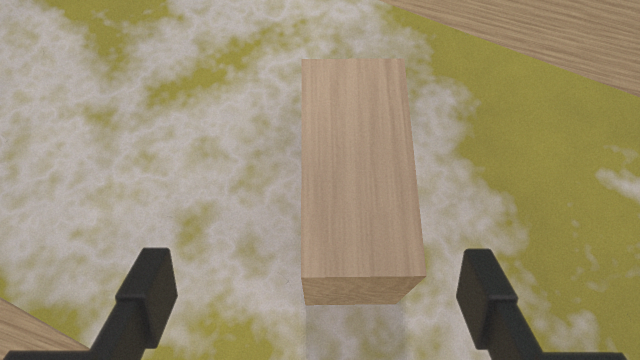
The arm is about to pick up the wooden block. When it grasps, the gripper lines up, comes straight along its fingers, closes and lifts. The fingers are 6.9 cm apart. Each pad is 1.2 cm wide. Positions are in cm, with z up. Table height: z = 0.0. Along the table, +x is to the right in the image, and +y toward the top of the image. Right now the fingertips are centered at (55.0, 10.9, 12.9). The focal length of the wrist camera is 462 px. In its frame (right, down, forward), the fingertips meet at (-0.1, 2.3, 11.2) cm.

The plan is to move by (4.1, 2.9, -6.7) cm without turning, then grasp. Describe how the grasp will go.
A finger hits the wooden block on the way in.
